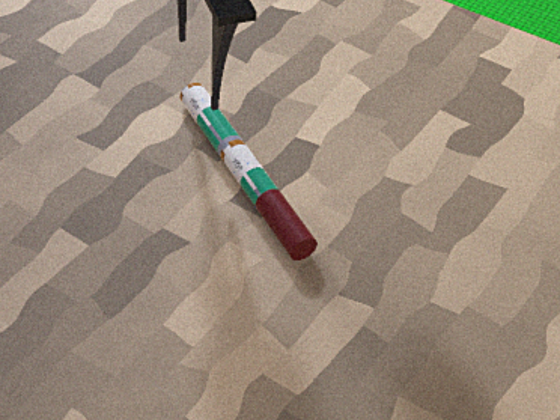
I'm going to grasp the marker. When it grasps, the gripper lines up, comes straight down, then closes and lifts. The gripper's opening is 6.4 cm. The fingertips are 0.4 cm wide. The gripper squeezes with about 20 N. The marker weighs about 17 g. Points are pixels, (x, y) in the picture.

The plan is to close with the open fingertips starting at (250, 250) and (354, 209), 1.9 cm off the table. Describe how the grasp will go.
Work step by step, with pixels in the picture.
Way in: clear.
Between the pads: nothing. They close 0.3 cm short of it.
Answer: The fingers miss it, and close on air.
